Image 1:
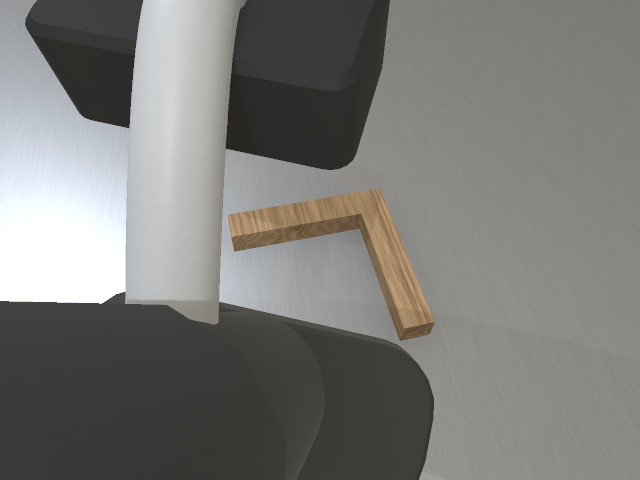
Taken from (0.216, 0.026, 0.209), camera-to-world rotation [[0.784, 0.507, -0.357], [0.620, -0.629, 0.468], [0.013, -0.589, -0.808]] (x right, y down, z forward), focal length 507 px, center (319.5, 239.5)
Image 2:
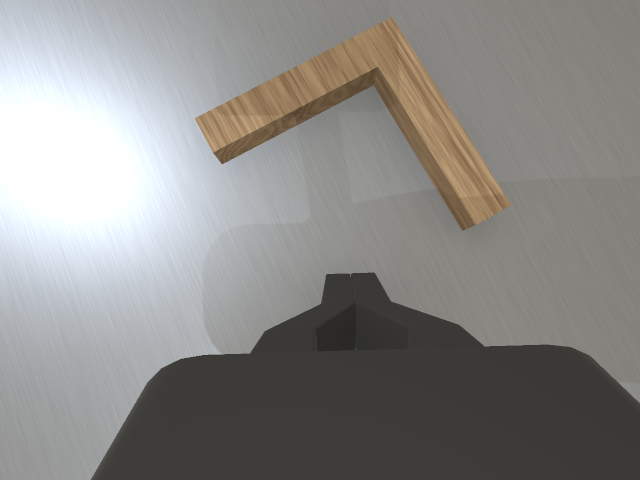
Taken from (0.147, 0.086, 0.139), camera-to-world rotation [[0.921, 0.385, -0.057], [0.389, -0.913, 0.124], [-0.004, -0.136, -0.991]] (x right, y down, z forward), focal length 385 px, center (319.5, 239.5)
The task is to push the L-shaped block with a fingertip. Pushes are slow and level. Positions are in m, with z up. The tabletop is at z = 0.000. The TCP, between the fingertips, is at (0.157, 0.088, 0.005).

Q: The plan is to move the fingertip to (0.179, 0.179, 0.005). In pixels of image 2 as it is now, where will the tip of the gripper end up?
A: (499, 93)

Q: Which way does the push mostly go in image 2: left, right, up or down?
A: up

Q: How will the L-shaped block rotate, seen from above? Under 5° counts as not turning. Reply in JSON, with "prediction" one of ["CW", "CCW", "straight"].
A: {"prediction": "CCW"}

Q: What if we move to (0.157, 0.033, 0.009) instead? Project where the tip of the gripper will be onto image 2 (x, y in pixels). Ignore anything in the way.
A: (285, 459)
